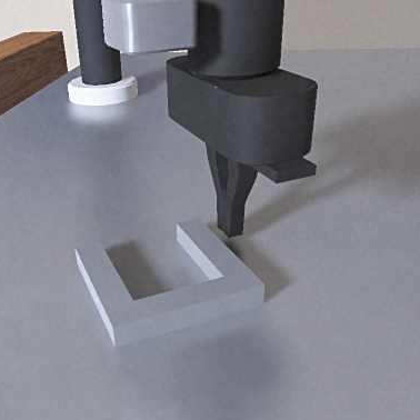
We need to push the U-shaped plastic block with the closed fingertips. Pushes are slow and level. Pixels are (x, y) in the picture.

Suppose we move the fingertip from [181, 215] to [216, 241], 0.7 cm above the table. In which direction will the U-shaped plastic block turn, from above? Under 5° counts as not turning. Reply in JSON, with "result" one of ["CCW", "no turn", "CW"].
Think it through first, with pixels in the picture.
In the picture, it goes mostly right.
The center of mass is at [168, 281].
The push's line passes above the center of mass.
Pushing right, above the center of mass, turns it clockwise.
Answer: {"result": "CW"}
